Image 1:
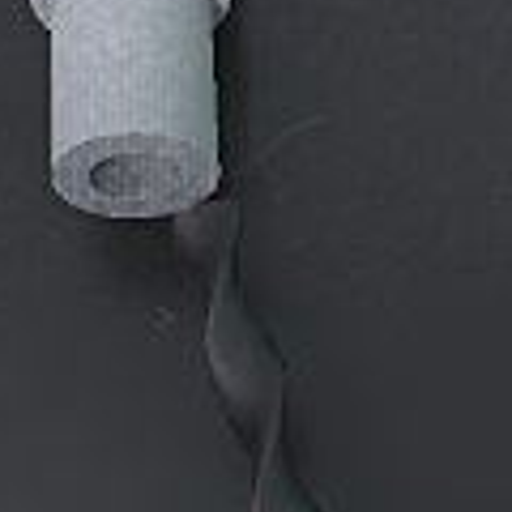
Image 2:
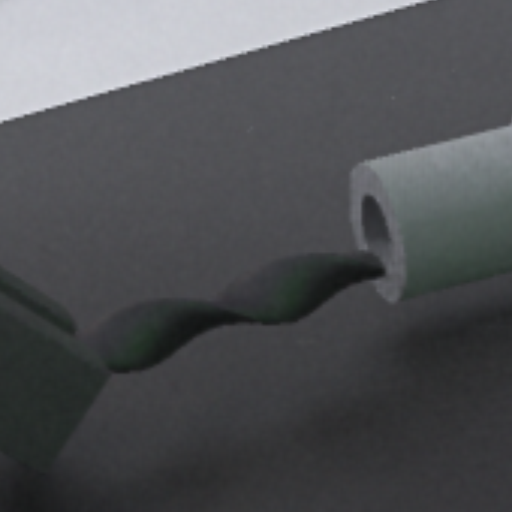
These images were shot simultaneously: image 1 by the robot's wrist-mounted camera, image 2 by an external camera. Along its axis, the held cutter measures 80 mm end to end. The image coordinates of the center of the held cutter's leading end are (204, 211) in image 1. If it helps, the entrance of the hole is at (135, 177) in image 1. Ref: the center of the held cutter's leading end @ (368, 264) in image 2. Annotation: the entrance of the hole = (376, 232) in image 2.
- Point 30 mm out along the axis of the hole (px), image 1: (143, 467)
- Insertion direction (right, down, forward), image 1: [-0.09, -0.91, 0.41]
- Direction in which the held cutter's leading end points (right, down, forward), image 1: [-0.27, -0.87, 0.42]
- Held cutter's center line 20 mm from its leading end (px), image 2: (208, 314)
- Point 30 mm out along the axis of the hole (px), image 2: (122, 297)
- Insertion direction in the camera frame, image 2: [0.95, -0.24, 0.19]
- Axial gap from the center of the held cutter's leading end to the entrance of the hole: 3.7 mm
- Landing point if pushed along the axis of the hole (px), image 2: (399, 256)
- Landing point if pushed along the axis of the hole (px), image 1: (202, 178)
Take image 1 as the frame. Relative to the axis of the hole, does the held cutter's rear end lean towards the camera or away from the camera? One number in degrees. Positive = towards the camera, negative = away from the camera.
2
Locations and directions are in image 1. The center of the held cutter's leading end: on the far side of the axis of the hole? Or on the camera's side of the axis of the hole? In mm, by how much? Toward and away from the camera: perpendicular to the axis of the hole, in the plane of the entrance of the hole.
0.6 mm to the far side
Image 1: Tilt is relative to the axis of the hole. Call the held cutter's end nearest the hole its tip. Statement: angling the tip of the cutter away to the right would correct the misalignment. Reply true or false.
true
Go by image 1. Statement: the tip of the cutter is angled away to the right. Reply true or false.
false
